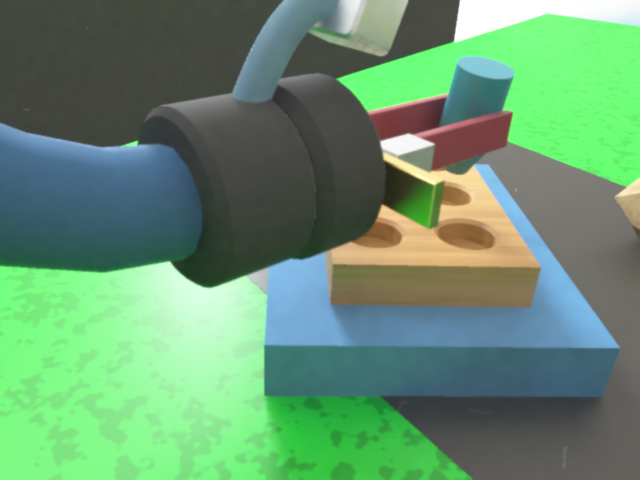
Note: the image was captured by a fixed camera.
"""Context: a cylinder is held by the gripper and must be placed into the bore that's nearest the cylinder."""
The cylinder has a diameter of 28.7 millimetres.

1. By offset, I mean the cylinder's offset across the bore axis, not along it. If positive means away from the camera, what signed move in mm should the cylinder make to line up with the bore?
+11.5 mm
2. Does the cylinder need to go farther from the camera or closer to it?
Farther from the camera, by 11.5 mm.
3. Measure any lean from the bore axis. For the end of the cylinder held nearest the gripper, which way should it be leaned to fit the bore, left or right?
left
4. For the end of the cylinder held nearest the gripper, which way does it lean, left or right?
right
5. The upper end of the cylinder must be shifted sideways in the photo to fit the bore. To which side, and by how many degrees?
Left, 7°
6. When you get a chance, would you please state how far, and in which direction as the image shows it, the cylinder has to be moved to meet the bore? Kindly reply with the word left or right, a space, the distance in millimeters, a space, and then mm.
left 2.6 mm
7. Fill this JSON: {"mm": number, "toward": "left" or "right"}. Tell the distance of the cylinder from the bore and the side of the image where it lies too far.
{"mm": 2.6, "toward": "right"}
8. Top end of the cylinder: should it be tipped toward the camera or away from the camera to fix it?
away
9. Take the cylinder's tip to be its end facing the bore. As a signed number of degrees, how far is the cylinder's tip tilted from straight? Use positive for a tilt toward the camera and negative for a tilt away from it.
-6°
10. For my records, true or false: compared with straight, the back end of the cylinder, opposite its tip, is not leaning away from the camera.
True
